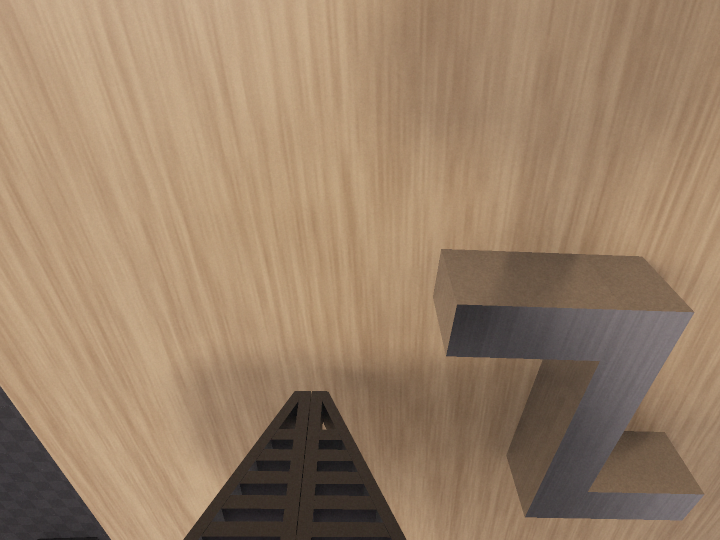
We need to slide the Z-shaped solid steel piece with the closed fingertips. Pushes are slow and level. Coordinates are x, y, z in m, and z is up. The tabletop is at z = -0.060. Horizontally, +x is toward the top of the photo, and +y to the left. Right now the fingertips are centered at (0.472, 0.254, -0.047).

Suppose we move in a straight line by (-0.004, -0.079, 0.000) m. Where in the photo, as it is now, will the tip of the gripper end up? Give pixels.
(603, 410)

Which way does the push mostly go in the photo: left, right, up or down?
right

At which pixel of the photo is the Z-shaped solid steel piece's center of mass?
(576, 401)

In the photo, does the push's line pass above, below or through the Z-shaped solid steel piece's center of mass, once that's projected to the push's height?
Through it

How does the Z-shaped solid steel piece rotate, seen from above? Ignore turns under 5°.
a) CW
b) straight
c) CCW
b
